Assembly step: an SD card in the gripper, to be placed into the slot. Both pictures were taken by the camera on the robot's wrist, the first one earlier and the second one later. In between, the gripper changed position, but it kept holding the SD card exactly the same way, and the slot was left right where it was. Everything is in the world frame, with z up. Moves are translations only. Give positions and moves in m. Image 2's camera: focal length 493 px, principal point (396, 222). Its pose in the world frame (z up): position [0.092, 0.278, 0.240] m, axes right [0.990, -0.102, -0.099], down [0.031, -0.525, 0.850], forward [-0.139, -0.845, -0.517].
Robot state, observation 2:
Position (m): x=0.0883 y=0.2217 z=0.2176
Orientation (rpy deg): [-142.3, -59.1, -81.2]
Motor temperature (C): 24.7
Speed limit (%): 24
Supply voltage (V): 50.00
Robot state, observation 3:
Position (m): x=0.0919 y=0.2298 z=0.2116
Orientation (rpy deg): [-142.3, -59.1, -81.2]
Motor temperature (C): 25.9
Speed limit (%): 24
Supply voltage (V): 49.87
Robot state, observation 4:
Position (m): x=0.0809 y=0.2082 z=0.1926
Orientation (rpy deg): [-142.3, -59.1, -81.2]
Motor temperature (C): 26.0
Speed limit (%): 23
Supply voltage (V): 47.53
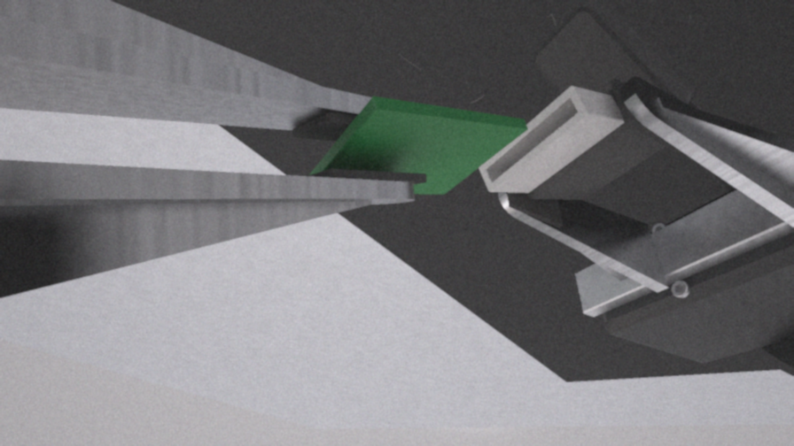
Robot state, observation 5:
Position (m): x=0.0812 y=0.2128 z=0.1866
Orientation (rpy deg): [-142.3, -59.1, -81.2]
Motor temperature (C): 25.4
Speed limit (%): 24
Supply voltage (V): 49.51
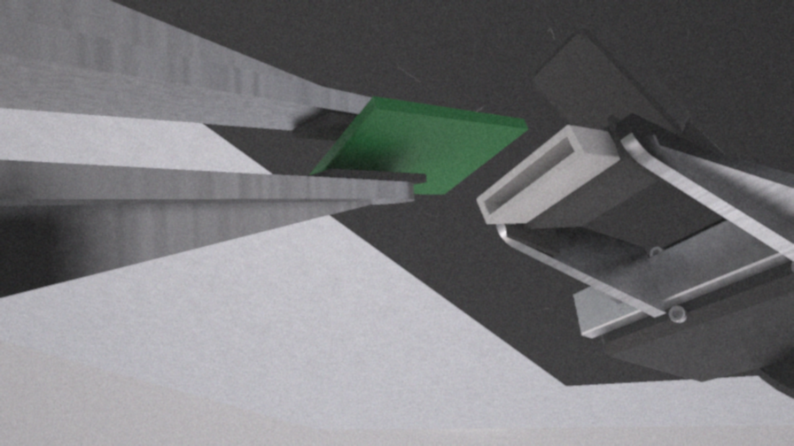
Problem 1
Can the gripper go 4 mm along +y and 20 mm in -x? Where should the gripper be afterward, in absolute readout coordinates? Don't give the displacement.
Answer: x=0.0612 y=0.2168 z=0.1866
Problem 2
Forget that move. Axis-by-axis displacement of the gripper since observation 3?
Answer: x=-0.0107 y=-0.0170 z=-0.0250
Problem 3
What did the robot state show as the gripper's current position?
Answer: x=0.0812 y=0.2128 z=0.1866
